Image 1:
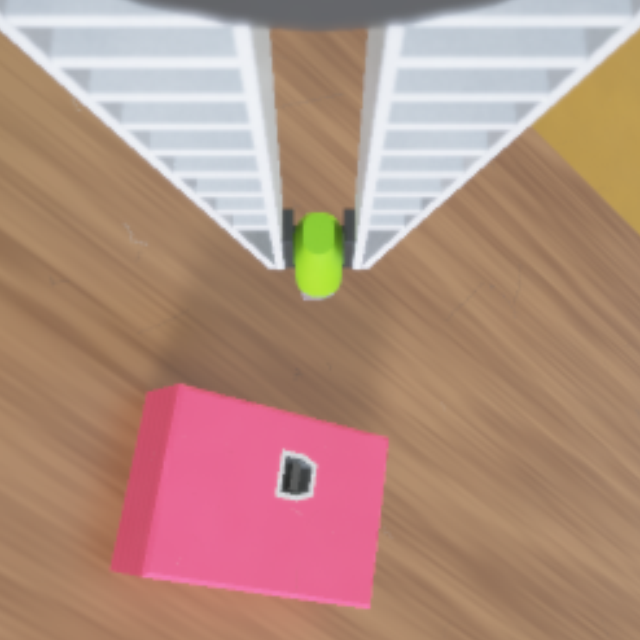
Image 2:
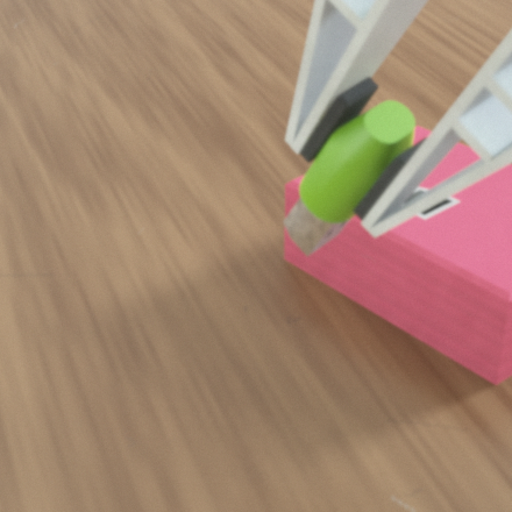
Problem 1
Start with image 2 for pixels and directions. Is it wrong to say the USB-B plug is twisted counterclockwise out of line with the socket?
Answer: No
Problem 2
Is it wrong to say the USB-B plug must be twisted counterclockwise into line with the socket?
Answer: Yes
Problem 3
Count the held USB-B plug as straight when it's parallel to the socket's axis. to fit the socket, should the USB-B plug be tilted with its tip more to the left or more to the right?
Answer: right
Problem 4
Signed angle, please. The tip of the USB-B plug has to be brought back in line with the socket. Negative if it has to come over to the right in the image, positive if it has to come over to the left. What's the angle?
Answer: -23°
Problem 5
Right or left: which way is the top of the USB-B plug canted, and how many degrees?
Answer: Right, 23 degrees
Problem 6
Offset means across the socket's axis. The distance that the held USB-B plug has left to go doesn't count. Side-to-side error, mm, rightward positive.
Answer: -20.7 mm
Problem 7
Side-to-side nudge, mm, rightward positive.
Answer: 20.7 mm
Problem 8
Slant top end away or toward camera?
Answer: away
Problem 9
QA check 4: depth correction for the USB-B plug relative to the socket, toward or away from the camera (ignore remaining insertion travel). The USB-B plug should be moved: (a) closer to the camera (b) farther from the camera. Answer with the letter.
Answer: b
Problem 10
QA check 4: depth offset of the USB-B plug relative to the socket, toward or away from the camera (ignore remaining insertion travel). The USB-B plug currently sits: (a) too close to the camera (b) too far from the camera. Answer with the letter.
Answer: a
